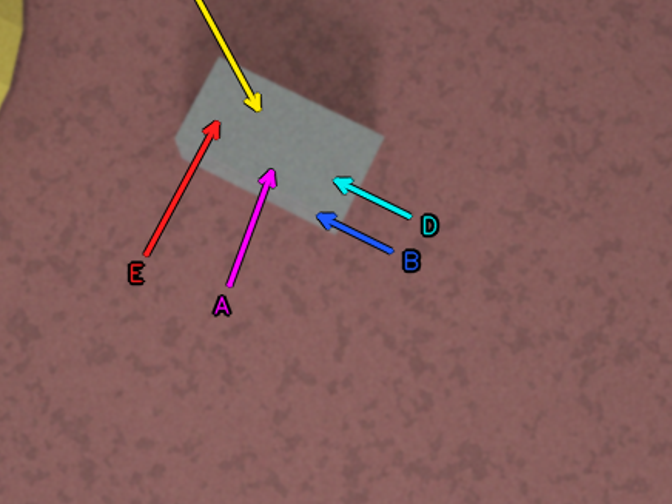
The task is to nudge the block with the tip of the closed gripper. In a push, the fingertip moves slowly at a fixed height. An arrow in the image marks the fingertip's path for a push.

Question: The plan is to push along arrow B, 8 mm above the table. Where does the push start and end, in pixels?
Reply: From (390, 251) to (320, 216)

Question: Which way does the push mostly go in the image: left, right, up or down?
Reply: left

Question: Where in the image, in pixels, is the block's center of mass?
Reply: (279, 148)

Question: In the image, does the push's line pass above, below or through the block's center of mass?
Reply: Below it

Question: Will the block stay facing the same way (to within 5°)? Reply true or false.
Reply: false
